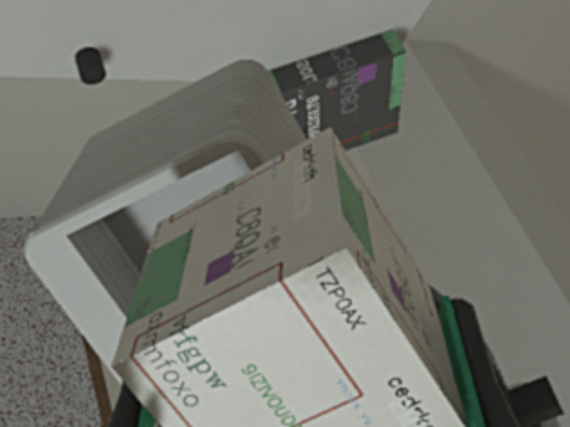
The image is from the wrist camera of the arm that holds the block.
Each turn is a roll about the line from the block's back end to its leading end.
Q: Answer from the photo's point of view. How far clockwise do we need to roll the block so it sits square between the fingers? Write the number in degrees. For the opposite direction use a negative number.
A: 29
